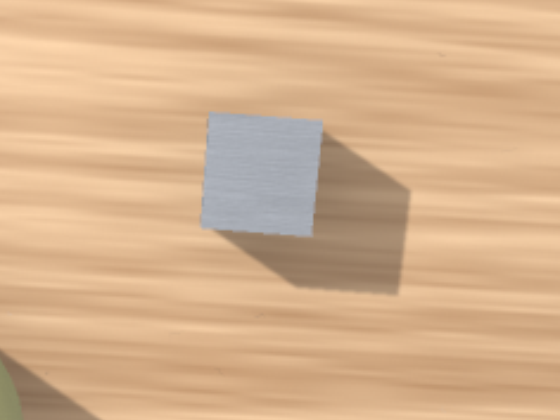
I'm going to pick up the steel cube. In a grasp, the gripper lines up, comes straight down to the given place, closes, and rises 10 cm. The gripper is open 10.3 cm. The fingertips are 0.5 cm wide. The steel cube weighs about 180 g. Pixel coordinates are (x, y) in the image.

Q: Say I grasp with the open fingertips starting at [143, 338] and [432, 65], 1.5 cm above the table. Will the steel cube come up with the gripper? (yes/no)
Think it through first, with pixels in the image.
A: Way in: clear.
The fingers overlap it by 1.4 cm from their tips.
They meet a corner or a slope.
That's too steep for friction to hold.
Answer: no
